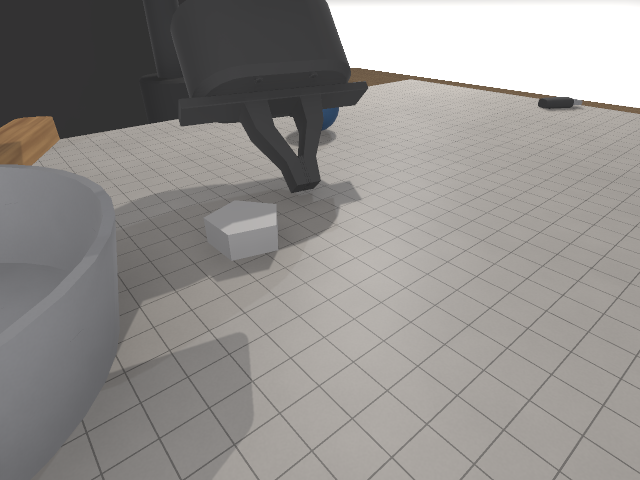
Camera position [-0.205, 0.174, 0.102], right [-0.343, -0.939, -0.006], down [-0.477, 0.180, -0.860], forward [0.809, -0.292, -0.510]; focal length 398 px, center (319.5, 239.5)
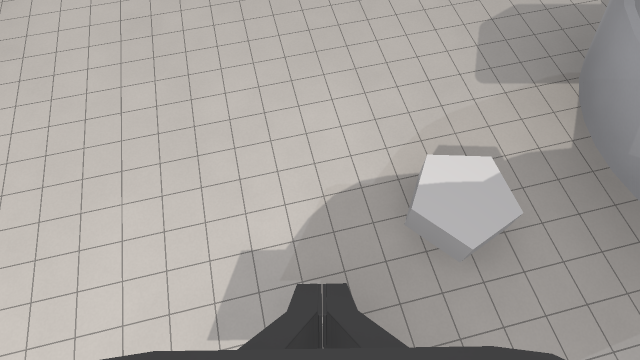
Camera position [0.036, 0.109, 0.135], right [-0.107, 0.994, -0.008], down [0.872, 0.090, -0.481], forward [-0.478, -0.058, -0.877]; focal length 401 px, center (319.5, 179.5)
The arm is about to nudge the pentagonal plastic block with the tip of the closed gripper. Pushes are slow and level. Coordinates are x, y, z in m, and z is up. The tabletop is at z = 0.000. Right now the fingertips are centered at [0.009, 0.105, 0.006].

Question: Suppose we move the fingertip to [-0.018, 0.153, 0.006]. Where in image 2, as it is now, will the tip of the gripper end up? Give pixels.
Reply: [469, 237]

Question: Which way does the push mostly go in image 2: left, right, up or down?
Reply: right

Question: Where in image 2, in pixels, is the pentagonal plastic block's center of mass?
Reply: [458, 203]

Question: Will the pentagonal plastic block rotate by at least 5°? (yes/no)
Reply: yes
